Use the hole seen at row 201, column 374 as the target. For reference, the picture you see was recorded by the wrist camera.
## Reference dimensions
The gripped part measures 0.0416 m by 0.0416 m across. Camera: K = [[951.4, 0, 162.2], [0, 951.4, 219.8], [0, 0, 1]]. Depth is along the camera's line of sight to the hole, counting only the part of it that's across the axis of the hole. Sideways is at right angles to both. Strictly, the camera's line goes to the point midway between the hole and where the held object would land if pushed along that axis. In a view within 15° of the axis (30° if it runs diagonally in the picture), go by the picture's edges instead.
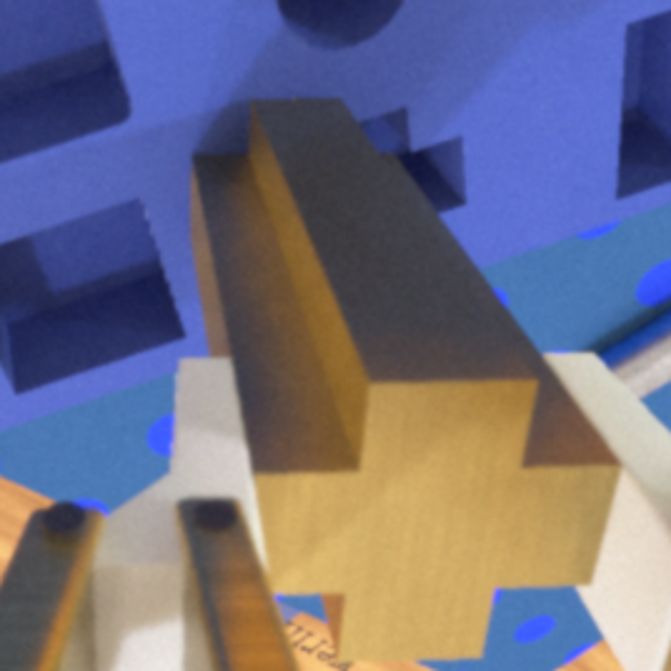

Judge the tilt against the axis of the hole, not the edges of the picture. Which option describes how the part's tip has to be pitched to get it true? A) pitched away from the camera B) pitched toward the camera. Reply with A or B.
B
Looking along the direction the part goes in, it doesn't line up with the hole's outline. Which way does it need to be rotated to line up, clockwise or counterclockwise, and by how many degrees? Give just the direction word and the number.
counterclockwise 16
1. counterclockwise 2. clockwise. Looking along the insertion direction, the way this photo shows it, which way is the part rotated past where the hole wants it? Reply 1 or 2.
2
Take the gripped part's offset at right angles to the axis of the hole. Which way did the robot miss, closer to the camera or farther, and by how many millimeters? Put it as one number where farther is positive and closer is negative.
-18.9 mm
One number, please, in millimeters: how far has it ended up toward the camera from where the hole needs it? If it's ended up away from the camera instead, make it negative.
+18.9 mm
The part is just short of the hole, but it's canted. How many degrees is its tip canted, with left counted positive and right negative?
-3°
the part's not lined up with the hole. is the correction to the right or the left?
to the right
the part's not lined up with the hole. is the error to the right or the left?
to the left
